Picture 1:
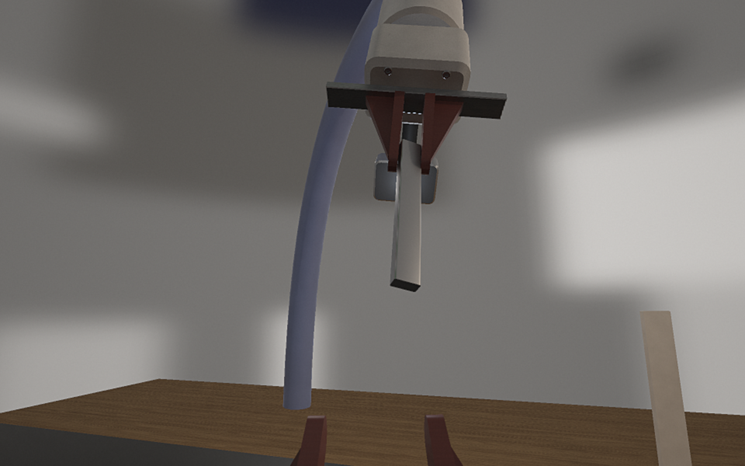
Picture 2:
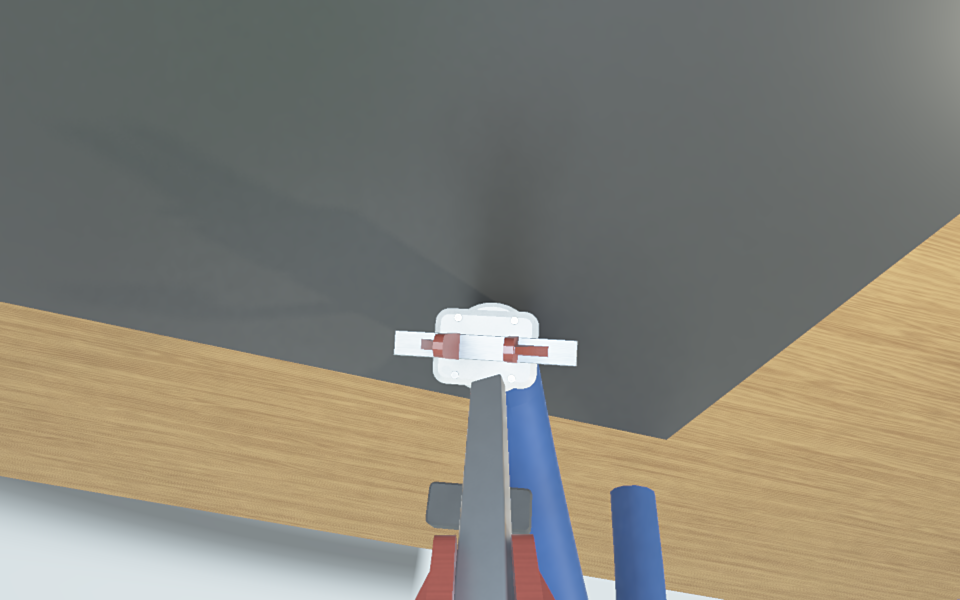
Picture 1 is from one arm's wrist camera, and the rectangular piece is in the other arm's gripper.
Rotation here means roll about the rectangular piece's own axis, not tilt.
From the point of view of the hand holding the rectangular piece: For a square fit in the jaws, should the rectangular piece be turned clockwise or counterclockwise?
Clockwise
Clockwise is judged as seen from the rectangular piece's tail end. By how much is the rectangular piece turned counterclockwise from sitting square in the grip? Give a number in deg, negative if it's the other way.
18.3
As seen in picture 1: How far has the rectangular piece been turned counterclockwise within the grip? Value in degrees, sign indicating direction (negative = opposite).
-18.3
